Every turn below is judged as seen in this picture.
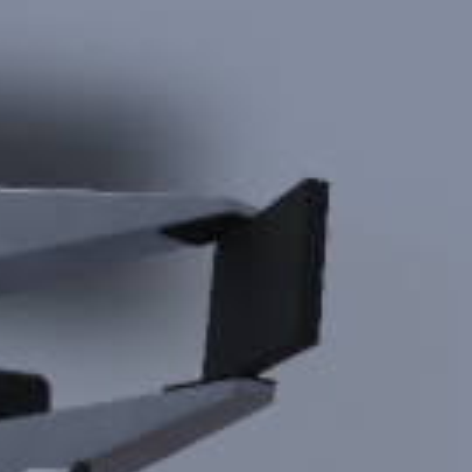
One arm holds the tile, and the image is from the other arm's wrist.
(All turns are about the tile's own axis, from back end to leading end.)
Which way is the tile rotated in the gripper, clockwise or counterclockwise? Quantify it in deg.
Clockwise, 8°
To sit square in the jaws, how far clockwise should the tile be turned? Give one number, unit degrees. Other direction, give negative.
-8
